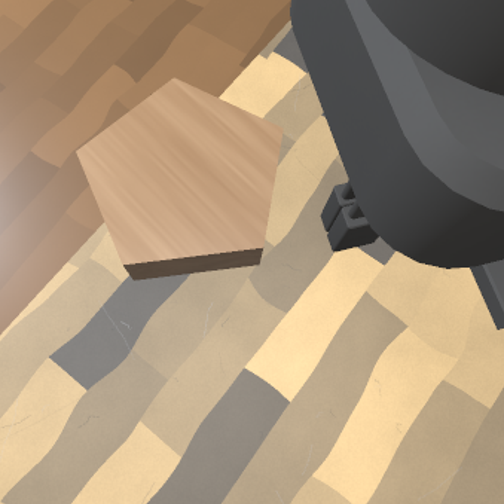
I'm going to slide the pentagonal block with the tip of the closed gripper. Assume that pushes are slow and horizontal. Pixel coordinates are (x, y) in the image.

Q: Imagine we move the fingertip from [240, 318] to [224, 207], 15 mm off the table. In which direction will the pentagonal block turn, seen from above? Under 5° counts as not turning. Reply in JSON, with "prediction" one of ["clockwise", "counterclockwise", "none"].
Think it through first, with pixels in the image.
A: In the image, it goes mostly up.
The center of mass is at [186, 182]. Projected to the push's height, it's at [185, 178].
The push's line passes right of the center of mass.
Pushing up, right of the center of mass, turns it counterclockwise.
Answer: {"prediction": "counterclockwise"}
